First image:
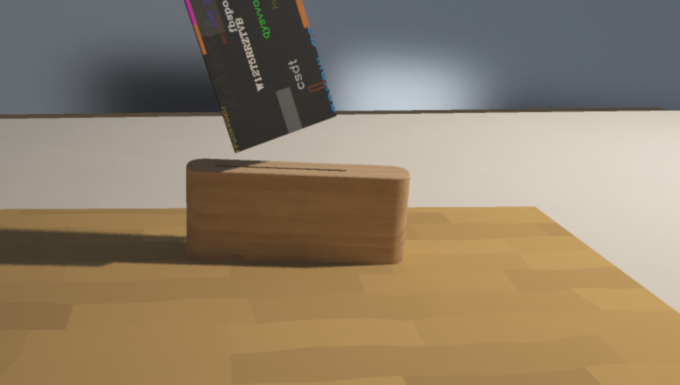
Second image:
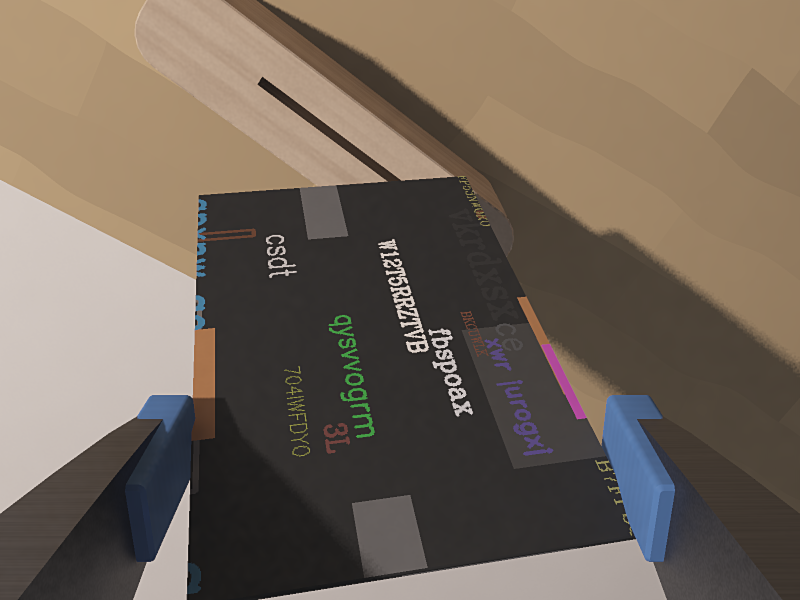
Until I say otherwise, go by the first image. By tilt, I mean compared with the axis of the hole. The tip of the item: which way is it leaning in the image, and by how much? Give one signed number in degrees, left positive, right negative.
-20°

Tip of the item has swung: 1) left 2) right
2

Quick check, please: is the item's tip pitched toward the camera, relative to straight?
Yes

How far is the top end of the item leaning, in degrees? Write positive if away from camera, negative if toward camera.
+8°

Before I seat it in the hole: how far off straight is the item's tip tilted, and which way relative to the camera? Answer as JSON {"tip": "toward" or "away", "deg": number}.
{"tip": "toward", "deg": 8}

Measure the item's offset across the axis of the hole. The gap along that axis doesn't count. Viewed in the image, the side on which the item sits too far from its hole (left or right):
Right

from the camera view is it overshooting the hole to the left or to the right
to the right

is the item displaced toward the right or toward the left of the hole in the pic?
toward the right

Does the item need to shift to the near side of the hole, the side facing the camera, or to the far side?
near
